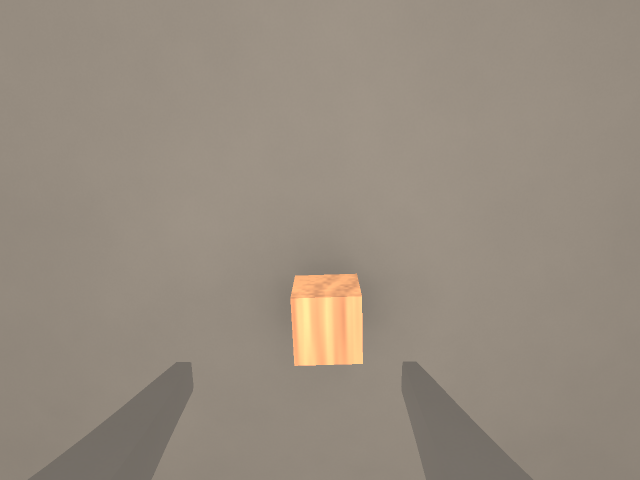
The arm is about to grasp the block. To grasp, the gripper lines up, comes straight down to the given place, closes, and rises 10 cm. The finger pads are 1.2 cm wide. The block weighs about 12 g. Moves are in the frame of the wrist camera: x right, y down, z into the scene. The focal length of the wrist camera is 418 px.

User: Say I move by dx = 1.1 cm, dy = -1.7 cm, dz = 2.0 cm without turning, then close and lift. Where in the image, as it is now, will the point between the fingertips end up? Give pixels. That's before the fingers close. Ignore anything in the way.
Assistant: [328, 315]

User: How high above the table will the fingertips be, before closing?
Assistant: 1.7 cm

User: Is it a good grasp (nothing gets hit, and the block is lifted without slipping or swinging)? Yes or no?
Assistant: Yes

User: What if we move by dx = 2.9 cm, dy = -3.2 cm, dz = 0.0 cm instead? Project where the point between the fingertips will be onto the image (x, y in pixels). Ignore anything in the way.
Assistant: [379, 283]

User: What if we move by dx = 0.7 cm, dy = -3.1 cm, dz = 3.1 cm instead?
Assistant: [317, 279]
